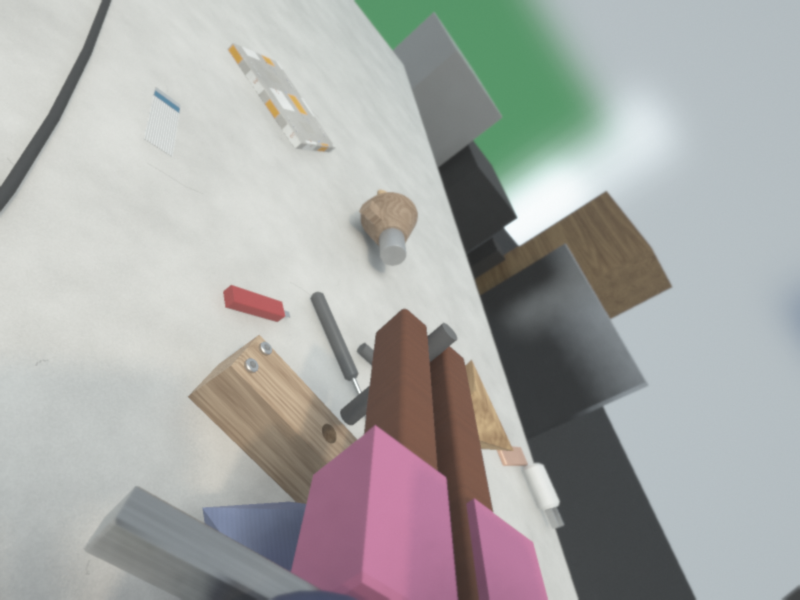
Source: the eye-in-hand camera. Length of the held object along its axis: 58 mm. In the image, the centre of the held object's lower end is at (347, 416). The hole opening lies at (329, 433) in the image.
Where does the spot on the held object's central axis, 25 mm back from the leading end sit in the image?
(388, 382)
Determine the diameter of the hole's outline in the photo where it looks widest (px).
21
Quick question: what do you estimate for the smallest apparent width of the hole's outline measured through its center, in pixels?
13
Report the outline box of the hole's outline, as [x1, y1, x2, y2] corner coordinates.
[321, 423, 336, 443]
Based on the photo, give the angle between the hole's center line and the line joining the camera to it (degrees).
52.0
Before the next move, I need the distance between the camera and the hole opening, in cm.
20.5 cm
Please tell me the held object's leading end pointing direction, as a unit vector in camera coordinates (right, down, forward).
[-0.70, 0.63, 0.33]
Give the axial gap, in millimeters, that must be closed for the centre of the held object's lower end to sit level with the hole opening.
10 mm
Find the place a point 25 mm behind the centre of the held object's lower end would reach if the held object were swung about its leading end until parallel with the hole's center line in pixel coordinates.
(393, 391)
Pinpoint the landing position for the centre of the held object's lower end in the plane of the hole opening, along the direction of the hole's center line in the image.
(330, 426)
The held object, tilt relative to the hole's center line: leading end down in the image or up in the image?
Down
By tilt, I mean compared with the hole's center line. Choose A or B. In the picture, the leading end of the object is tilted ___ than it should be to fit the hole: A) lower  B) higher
A
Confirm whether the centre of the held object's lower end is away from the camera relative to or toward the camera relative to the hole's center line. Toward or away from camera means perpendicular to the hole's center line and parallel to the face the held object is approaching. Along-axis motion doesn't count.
Away
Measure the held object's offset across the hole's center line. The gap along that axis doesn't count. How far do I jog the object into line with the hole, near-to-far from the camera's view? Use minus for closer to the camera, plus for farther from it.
-3 mm
